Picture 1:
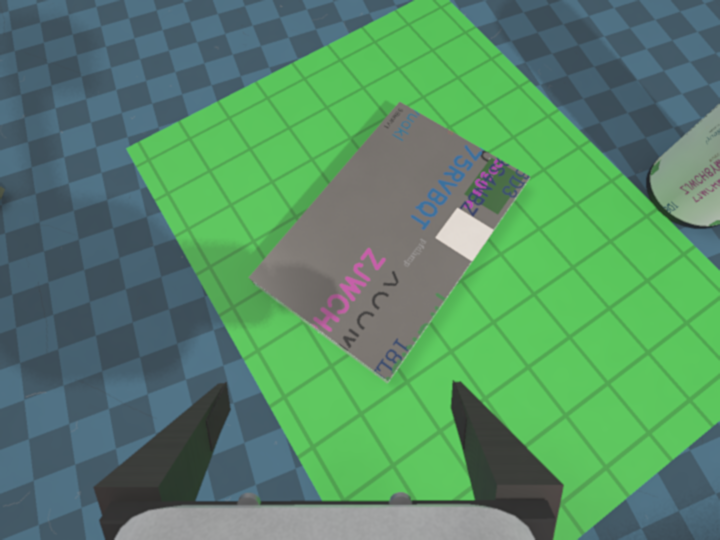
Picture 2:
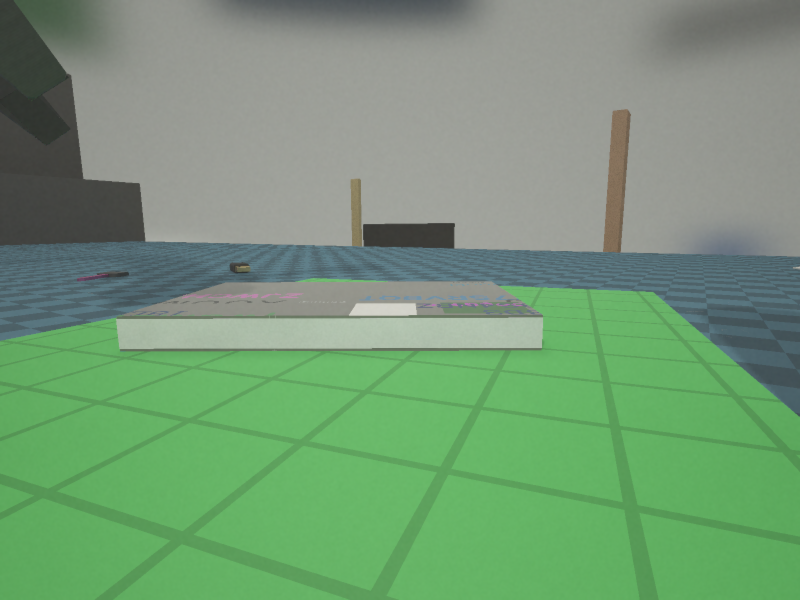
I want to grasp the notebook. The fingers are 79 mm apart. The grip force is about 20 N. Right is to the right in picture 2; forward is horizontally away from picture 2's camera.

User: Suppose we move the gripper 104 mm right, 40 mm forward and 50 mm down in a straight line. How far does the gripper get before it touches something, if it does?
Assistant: All the way
